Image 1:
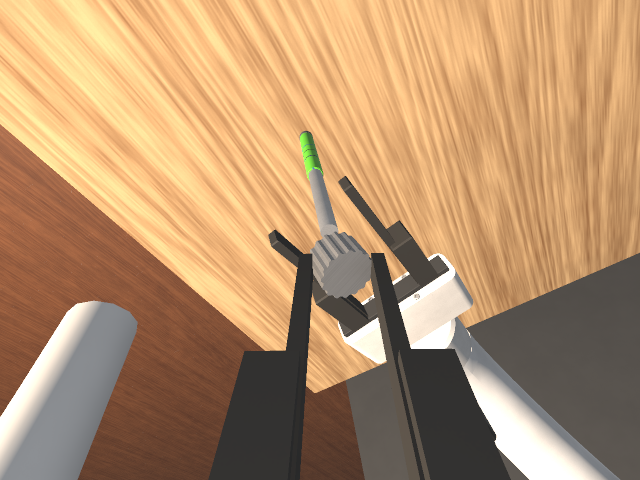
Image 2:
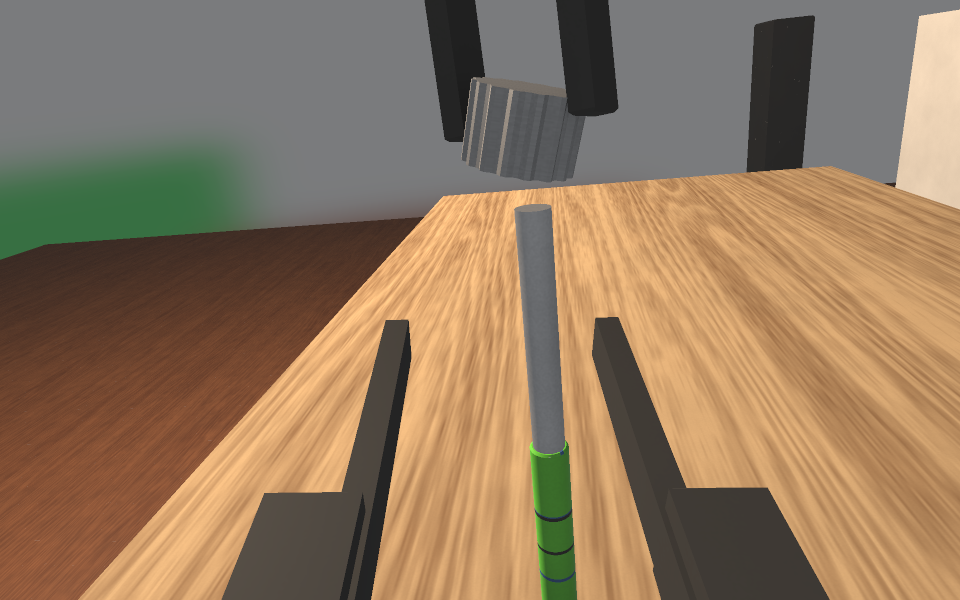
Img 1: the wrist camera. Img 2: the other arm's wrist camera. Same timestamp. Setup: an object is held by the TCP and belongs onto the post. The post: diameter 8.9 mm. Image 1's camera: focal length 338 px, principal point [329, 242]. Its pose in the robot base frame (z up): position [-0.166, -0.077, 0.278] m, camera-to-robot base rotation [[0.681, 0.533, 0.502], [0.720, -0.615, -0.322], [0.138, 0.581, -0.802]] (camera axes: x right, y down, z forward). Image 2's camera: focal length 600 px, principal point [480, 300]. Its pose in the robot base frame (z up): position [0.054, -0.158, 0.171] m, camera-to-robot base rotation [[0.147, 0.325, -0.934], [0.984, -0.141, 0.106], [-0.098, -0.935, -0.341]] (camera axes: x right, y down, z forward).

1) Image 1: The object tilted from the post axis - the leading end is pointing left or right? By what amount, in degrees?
15 deg left
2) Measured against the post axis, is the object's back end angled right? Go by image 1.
Yes
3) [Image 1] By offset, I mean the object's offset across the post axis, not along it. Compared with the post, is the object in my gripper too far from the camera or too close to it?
It's too far from the camera.
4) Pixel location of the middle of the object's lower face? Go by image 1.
[333, 255]
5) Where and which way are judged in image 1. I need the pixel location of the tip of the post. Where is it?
[329, 231]
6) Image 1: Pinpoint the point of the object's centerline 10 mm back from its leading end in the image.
[341, 266]
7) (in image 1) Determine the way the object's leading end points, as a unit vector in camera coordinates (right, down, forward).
[-0.37, -0.49, 0.79]
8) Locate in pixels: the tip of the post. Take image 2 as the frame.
[532, 207]
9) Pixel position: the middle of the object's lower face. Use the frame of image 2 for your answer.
[517, 166]
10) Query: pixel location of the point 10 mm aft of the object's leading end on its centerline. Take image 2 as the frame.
[524, 120]
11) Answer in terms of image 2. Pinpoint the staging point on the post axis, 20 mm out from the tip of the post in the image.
[526, 120]
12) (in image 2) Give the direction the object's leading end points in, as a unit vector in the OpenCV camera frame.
[-0.14, 0.90, 0.42]
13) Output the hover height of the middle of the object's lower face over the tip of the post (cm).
1.1
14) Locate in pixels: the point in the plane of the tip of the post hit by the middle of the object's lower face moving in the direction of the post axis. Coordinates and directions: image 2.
[520, 213]
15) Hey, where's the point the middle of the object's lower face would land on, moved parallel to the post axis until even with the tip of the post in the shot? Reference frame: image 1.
[330, 241]
